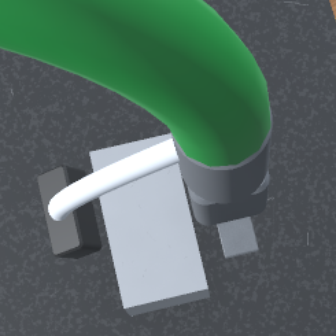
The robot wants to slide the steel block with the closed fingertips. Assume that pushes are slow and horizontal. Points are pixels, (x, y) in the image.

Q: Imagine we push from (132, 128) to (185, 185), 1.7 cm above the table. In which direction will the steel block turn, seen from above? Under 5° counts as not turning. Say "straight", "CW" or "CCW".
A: CW
